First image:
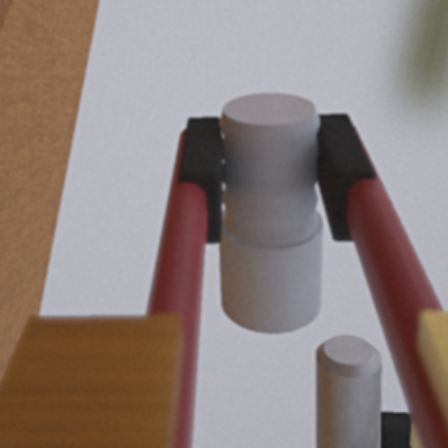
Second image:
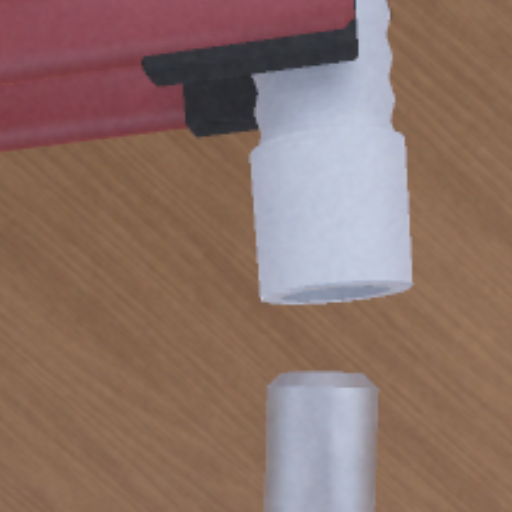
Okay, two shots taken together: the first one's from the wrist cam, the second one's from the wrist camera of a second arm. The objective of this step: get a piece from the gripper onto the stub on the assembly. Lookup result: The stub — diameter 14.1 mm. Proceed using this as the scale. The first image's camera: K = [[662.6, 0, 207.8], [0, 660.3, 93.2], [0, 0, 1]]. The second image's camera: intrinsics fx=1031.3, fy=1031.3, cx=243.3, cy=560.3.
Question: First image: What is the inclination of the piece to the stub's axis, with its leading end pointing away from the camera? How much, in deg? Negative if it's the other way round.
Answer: +5
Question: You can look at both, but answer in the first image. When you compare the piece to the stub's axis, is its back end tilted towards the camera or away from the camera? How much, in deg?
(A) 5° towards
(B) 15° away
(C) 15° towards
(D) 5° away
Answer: A
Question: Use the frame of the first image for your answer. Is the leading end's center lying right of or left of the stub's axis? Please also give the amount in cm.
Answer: 1.63 cm left
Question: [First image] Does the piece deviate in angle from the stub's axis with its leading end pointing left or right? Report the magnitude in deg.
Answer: 1° left
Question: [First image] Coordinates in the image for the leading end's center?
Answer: x=270, y=301
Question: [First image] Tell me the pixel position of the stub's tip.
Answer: x=348, y=349
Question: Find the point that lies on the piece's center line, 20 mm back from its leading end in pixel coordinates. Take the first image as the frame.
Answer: x=270, y=218
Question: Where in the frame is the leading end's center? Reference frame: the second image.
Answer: x=336, y=294
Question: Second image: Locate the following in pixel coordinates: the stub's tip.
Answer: x=322, y=373
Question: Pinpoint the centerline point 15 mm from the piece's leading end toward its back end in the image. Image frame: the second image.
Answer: x=329, y=182
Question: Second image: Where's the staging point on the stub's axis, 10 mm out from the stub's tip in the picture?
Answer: x=324, y=292
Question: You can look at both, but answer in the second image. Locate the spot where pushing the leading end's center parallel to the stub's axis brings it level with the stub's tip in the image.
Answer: x=333, y=378
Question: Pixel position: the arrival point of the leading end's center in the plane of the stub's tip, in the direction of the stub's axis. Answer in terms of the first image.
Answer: x=272, y=349
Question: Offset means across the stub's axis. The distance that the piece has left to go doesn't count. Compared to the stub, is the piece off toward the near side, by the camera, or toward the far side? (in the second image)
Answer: Toward the far side, 16.3 mm.
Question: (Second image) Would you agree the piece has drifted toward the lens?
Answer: No
